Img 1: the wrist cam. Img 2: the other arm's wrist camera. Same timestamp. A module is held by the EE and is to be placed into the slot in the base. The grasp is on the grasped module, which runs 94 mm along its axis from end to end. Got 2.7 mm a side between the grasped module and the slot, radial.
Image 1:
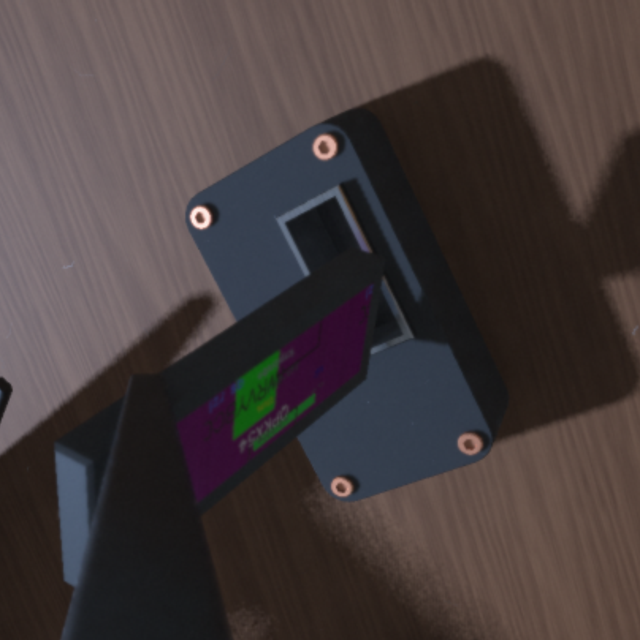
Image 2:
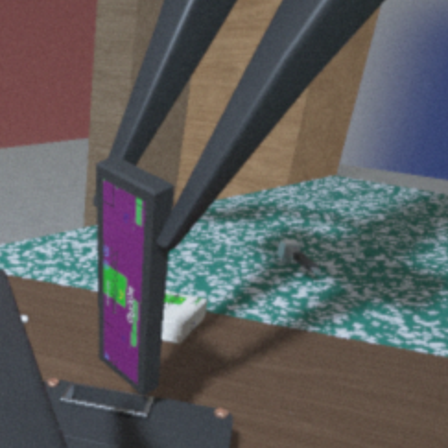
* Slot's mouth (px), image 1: (343, 278)
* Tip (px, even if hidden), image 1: (361, 313)
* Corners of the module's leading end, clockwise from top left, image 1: (356, 250), (383, 258), (365, 372), (340, 363)
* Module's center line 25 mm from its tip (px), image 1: (300, 358)
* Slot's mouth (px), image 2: (106, 397)
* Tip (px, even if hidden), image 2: (127, 374)
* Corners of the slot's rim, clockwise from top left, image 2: (73, 383), (149, 397), (143, 412), (64, 397)
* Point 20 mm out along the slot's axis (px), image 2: (110, 358)
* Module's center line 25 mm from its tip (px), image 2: (128, 330)
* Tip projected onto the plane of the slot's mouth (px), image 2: (125, 396)
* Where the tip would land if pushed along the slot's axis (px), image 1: (373, 299)

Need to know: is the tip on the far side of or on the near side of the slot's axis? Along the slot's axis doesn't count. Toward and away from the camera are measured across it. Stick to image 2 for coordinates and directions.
Far side

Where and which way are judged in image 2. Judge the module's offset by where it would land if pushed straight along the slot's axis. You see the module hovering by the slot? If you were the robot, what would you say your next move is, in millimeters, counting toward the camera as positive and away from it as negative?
+3 mm

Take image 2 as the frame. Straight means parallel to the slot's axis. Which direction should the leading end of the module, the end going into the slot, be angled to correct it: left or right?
left

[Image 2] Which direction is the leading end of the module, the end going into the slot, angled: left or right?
right

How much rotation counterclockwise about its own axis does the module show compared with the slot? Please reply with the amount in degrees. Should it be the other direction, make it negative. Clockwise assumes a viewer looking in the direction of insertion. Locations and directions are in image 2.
-38

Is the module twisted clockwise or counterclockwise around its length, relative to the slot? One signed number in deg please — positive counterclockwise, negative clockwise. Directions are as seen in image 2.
-38

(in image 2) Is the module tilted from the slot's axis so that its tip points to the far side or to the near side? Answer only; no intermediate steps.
Far side

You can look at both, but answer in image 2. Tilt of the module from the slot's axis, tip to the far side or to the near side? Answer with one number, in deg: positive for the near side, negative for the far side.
-16

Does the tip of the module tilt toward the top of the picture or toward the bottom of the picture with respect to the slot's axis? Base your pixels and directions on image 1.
Up

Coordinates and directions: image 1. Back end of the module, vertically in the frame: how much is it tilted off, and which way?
8°, down
